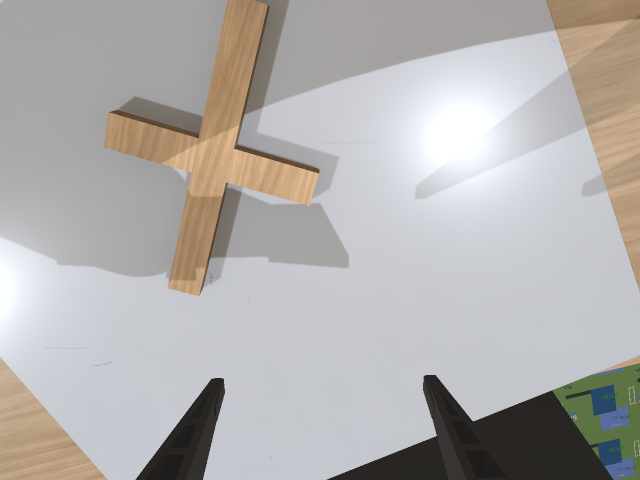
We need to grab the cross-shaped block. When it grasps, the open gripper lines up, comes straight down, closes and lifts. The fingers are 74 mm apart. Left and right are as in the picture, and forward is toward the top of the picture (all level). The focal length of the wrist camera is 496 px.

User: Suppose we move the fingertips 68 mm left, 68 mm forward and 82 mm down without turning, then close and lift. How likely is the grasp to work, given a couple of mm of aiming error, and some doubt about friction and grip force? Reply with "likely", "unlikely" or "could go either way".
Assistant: could go either way

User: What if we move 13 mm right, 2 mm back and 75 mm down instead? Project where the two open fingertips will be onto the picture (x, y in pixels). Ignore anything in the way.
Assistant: (275, 297) and (418, 295)

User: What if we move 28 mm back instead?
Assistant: (229, 444) and (417, 441)

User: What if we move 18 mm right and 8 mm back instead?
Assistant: (274, 403) and (470, 400)

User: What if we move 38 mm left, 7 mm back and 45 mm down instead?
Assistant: (160, 337) and (320, 334)

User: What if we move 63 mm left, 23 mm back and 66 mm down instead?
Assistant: (128, 342) and (272, 340)

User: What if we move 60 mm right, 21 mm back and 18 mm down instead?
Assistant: (378, 399) and (554, 396)

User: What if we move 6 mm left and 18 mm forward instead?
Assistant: (204, 343) and (410, 340)

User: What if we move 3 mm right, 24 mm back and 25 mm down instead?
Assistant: (245, 395) and (414, 393)
